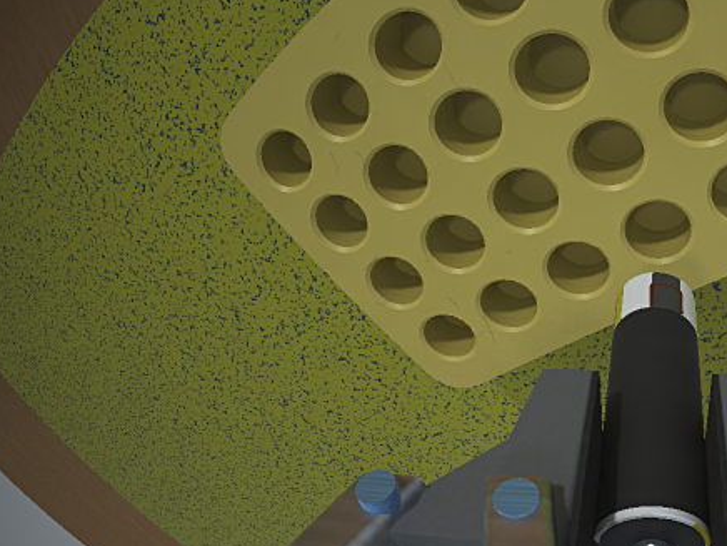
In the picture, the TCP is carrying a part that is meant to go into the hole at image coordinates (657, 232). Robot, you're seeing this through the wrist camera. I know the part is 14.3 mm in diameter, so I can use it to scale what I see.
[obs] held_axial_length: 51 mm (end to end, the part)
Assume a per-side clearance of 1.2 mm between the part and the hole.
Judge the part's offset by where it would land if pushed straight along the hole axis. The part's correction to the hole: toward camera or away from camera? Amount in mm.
Away from camera, 8.7 mm.

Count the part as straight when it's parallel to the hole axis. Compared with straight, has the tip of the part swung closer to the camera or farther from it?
farther

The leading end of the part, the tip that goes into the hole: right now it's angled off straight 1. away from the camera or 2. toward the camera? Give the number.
1

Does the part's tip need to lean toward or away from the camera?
It needs to lean toward the camera.
